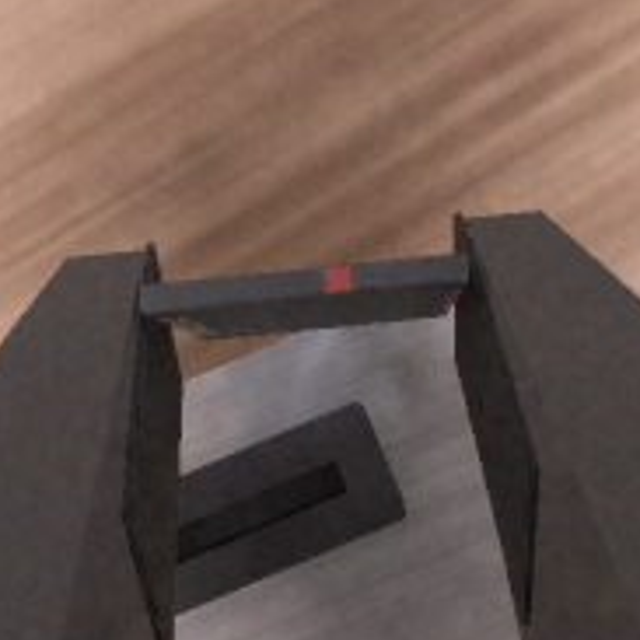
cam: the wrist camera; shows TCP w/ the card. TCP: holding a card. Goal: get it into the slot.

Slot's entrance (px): (225, 525)
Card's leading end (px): (325, 318)
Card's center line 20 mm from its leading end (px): (313, 299)
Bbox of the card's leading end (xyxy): [206, 296, 445, 340]
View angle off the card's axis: 6 deg
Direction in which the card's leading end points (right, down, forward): [0.03, 0.08, 1.00]
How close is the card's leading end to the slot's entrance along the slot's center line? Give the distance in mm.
Can't tell exactly from nearly end-on: roughly 0 to 5 mm. A side view would settle it.
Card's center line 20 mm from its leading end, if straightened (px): (313, 299)
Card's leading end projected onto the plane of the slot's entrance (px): (325, 318)
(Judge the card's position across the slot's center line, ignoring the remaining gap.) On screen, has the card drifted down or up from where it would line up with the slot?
Up
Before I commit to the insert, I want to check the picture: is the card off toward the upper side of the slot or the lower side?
It's off toward the upper side in the picture.
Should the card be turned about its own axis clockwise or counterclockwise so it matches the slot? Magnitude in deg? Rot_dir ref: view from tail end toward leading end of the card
17 deg counterclockwise
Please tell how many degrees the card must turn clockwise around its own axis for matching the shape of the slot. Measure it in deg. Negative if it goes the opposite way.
-17
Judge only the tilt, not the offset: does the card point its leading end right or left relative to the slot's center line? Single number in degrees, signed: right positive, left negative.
0
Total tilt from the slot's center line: 0 deg
